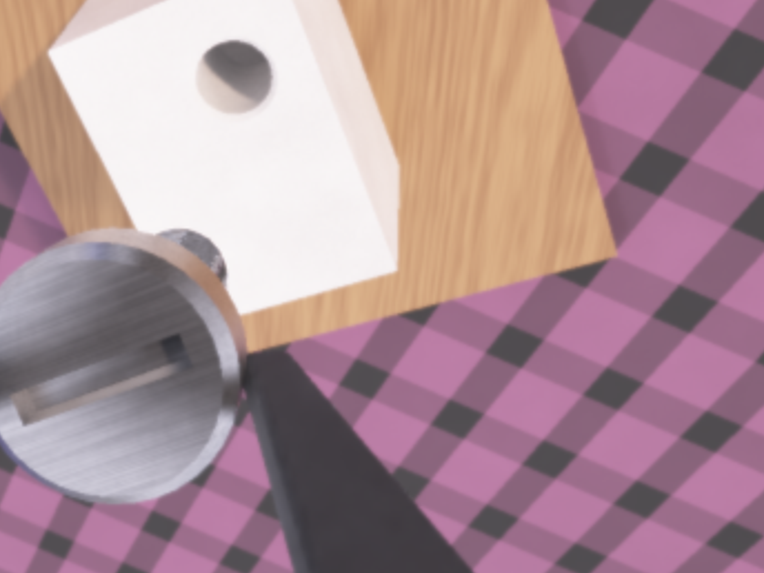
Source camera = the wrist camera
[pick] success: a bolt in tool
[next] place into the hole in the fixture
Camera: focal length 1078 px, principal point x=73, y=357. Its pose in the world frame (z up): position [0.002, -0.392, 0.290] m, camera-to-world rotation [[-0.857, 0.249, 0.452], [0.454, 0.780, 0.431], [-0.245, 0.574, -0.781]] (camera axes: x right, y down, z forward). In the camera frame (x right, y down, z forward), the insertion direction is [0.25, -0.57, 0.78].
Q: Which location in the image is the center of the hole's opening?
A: x=232, y=80

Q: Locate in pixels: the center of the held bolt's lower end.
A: x=179, y=275

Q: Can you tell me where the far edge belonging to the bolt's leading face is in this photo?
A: x=164, y=316

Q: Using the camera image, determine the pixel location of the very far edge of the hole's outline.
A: x=221, y=114

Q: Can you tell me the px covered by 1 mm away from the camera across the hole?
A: 4.4

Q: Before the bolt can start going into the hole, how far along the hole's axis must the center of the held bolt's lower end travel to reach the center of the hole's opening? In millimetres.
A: 84 mm

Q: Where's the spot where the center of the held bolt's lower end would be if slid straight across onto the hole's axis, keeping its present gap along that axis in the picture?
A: x=164, y=277

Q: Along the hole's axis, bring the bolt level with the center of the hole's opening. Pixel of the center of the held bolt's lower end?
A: x=244, y=78

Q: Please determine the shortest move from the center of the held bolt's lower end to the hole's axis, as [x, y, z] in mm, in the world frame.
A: [2.5, -0.5, 0.0]

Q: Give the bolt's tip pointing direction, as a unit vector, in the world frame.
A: [0.14, 0.30, -0.94]

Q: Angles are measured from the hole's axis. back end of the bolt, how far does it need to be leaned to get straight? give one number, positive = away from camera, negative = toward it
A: +19°

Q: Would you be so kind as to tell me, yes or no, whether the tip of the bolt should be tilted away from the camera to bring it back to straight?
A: No

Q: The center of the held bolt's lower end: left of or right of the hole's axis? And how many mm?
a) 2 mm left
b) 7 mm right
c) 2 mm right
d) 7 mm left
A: c

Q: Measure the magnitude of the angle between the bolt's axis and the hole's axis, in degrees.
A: 19°
